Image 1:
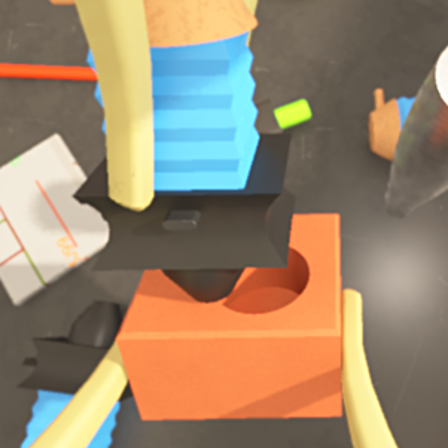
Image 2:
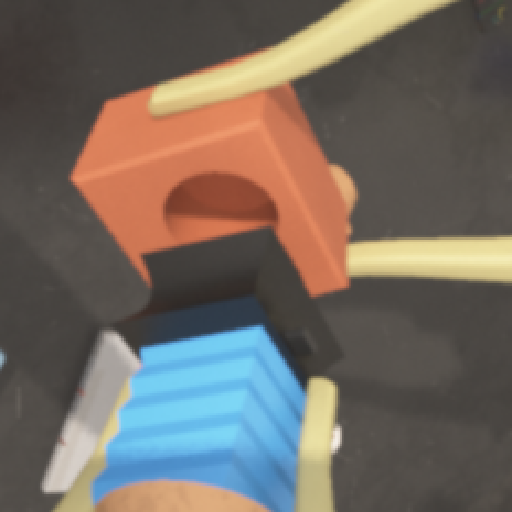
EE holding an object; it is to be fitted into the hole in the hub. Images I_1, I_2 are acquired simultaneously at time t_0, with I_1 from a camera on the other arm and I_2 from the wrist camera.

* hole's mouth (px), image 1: [260, 275]
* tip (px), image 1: [212, 288]
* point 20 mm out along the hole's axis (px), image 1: [252, 205]
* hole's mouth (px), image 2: [221, 217]
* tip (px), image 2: [262, 249]
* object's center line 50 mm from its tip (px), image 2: [204, 483]
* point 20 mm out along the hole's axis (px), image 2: [207, 291]
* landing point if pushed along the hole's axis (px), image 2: [262, 247]
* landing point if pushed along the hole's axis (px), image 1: [212, 290]
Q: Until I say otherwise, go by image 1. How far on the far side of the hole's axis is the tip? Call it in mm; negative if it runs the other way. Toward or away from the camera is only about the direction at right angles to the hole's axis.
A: -1.5
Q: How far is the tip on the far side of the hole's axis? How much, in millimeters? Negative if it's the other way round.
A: -1.5
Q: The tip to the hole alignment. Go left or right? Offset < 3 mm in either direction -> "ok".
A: right
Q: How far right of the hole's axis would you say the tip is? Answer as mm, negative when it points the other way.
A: -10.8
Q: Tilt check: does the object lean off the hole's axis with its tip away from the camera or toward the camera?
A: toward
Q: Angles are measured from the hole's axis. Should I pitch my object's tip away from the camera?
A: Yes.
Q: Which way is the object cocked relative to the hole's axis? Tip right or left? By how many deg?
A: left, 1°
